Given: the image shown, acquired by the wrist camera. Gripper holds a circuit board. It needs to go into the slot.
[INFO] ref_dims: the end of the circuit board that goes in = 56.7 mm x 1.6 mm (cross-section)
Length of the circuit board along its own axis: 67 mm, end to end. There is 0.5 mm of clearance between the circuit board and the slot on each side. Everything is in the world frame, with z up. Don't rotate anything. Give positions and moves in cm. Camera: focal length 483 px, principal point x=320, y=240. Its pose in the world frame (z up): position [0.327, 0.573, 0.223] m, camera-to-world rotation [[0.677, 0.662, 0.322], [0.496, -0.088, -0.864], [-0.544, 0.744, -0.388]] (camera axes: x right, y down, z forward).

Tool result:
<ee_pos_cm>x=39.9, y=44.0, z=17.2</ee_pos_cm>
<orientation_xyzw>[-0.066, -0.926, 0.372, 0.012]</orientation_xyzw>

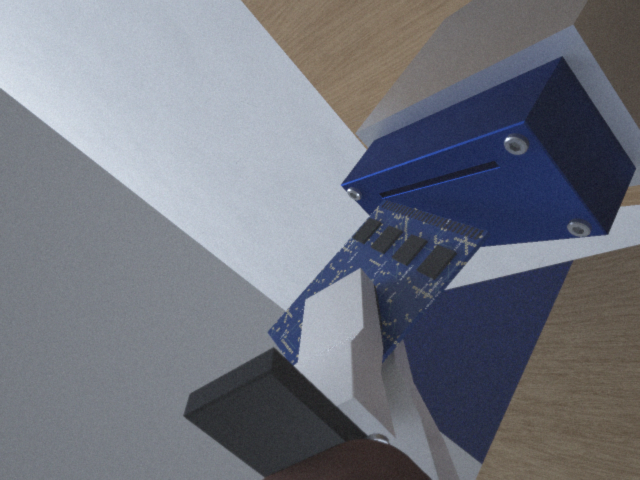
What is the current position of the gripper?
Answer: x=39.9, y=44.0, z=17.2

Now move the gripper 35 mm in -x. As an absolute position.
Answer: x=36.4, y=44.0, z=17.2

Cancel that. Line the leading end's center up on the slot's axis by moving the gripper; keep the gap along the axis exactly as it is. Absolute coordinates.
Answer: x=39.6, y=43.5, z=17.2
